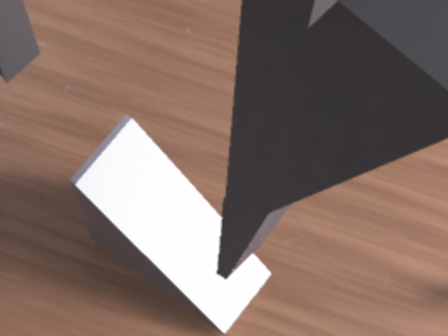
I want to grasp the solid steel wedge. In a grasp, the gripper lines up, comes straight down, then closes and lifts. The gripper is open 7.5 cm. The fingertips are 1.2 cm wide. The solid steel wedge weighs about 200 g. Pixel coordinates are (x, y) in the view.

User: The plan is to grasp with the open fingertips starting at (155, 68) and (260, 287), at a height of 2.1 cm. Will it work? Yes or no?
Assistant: No
